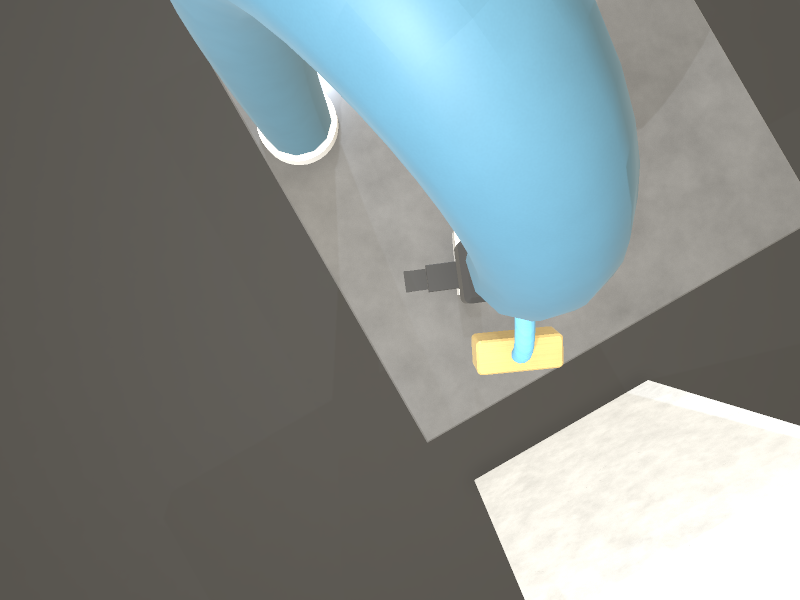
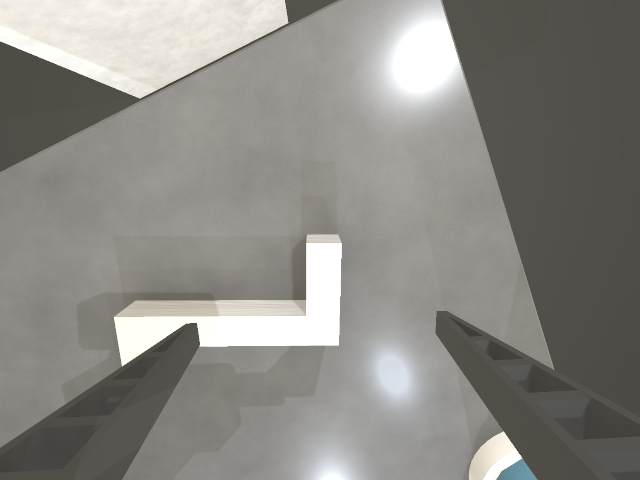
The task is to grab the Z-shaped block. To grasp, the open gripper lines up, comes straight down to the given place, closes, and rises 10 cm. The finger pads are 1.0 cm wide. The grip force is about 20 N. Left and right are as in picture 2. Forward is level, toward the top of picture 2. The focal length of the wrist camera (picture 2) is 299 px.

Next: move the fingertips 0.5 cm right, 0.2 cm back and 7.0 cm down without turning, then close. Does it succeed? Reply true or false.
false

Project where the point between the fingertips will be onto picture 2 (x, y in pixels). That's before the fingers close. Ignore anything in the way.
(324, 272)

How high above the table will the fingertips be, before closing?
2.8 cm

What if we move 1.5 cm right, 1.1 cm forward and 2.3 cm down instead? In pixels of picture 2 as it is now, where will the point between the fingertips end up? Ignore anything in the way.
(350, 280)

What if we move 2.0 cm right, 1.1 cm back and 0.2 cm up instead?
(368, 356)

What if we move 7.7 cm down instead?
(315, 265)

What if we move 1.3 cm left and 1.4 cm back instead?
(284, 359)
